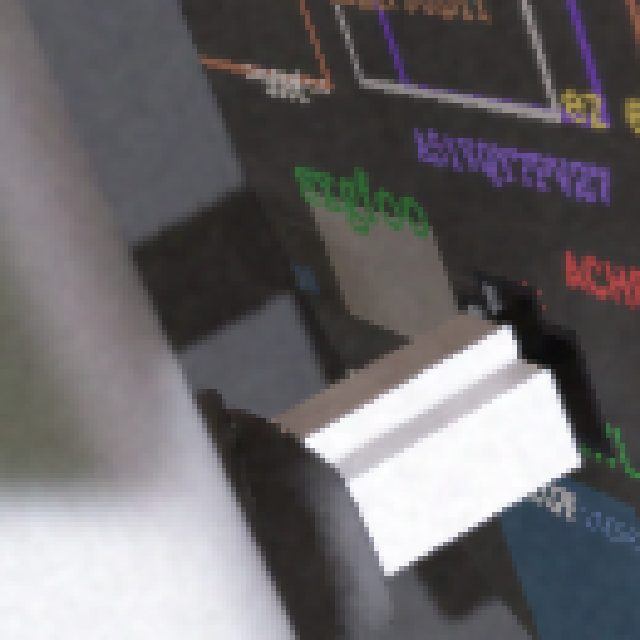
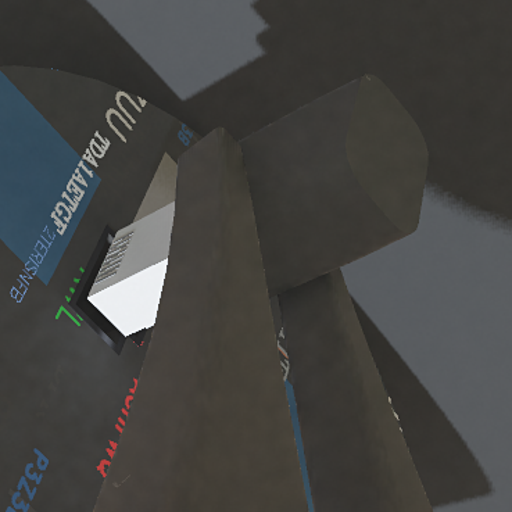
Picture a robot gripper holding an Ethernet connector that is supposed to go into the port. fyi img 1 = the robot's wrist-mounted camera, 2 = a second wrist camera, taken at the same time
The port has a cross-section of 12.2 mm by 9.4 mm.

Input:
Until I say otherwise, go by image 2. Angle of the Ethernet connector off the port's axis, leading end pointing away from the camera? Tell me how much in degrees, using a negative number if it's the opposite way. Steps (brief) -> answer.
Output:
Leading end at [119, 283]
30 mm back along its center line: [325, 182]
If it were straight, that would be at [328, 190]
The difference has a component of 1.2 px away from the camera
At about 4.74 px/mm, that's 1.2 / 4.74 = 0.3 mm
Its rear end leans asin(0.3 / 30) = 1° that way, so its leading end points towards the camera
Final answer: -1
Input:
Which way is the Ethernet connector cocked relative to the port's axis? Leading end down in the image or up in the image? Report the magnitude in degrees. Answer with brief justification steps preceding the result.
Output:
Leading end at [119, 283]
30 mm back along its center line: [325, 182]
If it were straight, that would be at [328, 190]
The difference has a component of 8.3 px up in the image
At about 9.85 px/mm, that's 8.3 / 9.85 = 0.8 mm
Its rear end leans asin(0.8 / 30) = 2° that way, so its leading end points down in the image
Final answer: down, 2 degrees
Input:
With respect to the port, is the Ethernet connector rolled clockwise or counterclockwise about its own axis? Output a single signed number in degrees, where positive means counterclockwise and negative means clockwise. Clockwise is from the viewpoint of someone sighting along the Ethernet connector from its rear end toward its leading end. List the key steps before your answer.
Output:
Across its leading end, its midline runs from [94, 258] to [144, 308]
Matched to the port, that would run from [94, 258] to [144, 308]
So it's rolled about 0°
Final answer: 0
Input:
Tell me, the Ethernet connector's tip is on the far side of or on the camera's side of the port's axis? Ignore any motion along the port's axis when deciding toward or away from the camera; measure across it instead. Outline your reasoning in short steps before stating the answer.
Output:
Image 2: leading end at [119, 283], port at [112, 288]
Image 1: leading end at [515, 393], port at [533, 371]
Let g be the gap along the axis, d the offset away from image 2's camera, and s the offset downward in image 2
s ≈ -0.2 mm
In image 2 it looks 1.0 mm out along the axis: 0.77 g + 0.64 d = 1.0
In image 1 it looks 0.7 mm across the axis (down is positive): -0.84 d - 0.55 s = 0.7
Solving: g = 1.9 mm, d = -0.7 mm
Final answer: camera's side
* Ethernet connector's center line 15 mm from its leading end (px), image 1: [314, 507]
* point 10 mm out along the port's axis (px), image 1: [401, 444]
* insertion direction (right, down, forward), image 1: [0.86, -0.47, 0.19]
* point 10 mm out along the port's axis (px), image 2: [174, 260]
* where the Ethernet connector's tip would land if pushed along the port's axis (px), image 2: [108, 288]
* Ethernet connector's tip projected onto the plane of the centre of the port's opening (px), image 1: [539, 380]
